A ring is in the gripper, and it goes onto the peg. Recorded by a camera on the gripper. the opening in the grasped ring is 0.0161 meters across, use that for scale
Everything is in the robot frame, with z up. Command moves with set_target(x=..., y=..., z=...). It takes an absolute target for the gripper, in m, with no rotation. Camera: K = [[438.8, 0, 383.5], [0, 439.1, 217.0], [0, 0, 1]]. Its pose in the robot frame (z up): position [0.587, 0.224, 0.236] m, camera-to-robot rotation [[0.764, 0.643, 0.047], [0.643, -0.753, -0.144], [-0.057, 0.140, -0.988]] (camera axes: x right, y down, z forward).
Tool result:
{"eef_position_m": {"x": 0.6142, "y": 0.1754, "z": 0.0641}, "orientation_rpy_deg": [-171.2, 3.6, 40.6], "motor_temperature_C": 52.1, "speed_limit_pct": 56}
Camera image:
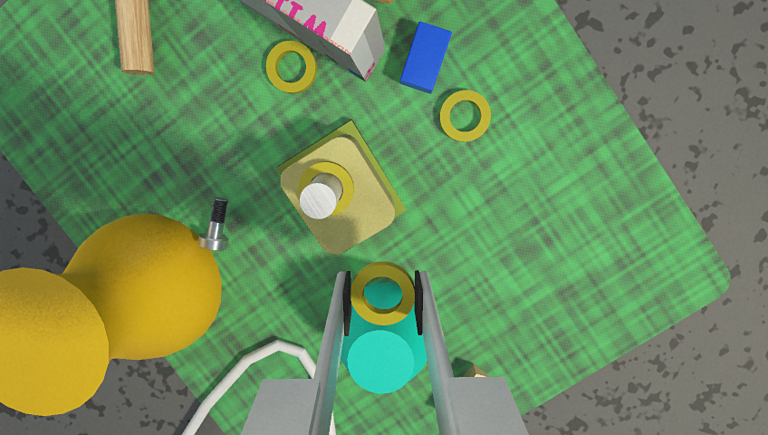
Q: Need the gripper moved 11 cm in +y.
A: set_target(x=0.6142, y=0.2854, z=0.0641)
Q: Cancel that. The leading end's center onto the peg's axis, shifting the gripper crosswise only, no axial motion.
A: set_target(x=0.5711, y=0.1852, z=0.0693)
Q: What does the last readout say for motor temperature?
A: 52.1 C
